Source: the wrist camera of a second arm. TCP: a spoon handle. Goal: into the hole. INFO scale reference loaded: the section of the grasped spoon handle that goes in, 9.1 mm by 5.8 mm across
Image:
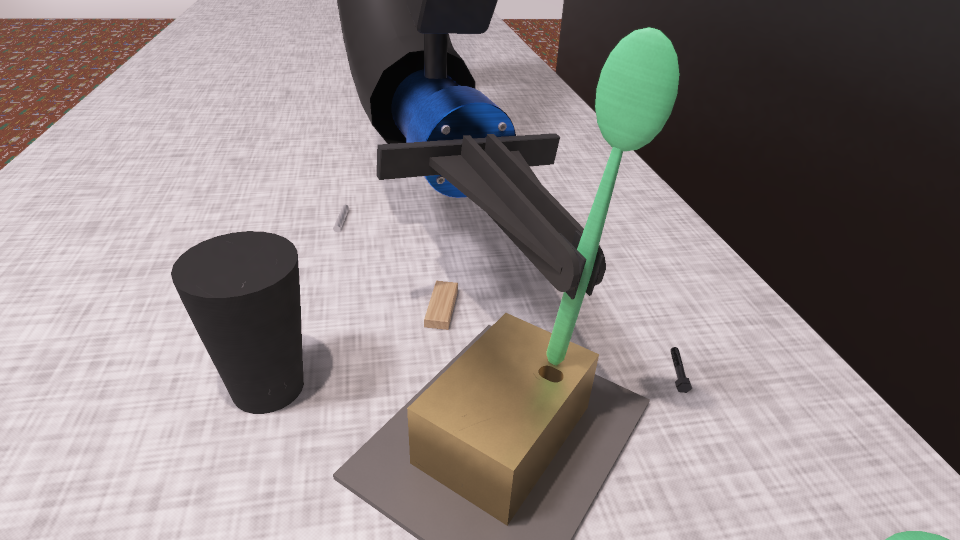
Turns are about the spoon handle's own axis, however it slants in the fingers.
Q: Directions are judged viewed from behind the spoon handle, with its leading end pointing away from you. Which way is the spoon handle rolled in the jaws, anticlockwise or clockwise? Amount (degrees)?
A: 30 degrees anticlockwise

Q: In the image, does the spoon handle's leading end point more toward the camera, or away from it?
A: Away
